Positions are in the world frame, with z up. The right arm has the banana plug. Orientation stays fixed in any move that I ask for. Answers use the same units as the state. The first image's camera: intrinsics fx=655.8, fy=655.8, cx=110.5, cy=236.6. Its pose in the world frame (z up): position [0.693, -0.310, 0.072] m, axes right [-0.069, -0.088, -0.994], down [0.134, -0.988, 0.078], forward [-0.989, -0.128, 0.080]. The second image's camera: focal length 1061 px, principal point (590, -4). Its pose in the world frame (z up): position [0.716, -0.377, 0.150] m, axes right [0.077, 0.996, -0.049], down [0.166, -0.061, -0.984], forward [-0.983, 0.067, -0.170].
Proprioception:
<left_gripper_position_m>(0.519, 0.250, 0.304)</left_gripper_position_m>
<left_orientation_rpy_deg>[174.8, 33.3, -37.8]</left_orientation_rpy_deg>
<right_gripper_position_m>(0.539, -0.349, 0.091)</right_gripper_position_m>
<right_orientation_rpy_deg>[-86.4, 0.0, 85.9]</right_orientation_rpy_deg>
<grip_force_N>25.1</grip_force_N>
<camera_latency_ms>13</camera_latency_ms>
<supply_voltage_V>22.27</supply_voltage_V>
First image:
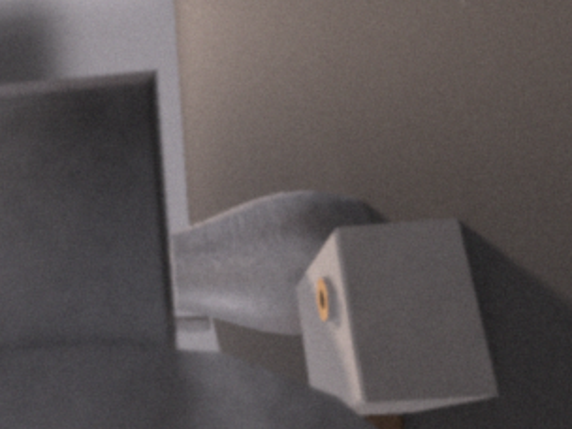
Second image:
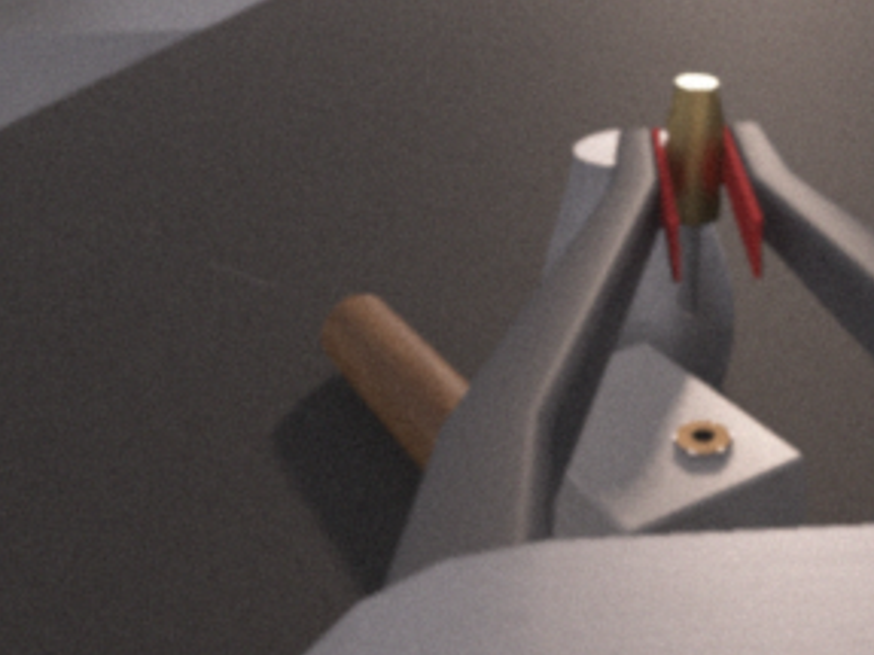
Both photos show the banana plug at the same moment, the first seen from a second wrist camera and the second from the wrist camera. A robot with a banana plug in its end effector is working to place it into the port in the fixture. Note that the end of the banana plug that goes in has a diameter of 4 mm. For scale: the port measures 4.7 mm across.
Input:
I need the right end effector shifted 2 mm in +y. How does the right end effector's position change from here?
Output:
(0.000, 0.002, 0.000)
